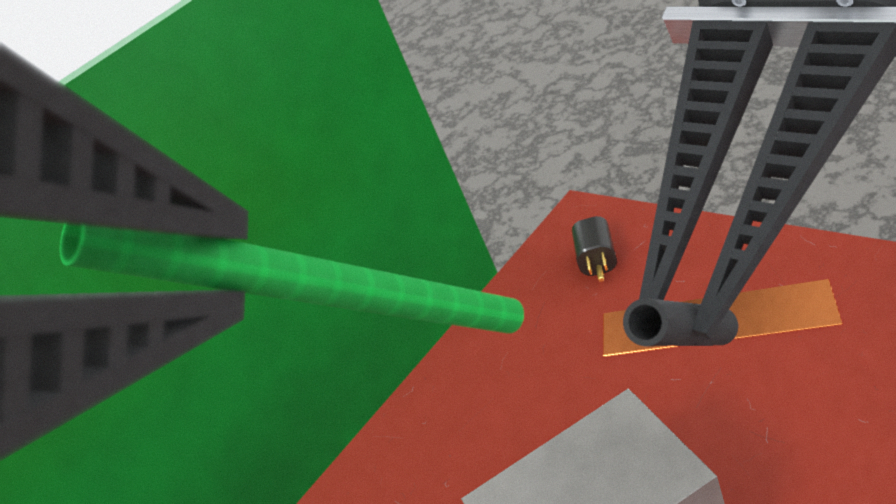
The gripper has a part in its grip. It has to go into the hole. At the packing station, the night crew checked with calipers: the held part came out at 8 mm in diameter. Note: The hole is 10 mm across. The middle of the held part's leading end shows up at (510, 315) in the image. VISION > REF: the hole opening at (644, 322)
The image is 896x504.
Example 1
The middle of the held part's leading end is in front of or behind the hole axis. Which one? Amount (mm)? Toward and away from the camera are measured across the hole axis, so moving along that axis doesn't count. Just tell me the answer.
Behind, 5.0 mm
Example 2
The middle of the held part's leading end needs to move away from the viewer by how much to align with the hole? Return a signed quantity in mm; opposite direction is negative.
-5.0
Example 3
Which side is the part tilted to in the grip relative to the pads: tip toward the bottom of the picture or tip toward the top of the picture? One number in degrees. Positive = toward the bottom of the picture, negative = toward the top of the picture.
7
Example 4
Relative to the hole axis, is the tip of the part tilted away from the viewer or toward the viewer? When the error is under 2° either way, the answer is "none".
Toward
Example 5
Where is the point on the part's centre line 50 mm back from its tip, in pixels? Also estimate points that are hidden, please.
(332, 283)
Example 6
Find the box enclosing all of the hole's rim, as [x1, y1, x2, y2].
[628, 304, 661, 339]
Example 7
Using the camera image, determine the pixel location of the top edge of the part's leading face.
(511, 298)
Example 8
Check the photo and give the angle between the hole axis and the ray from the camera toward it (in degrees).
24°
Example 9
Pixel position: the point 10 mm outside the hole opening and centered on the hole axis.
(629, 321)
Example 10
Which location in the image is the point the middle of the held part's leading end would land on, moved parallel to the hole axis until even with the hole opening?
(628, 321)
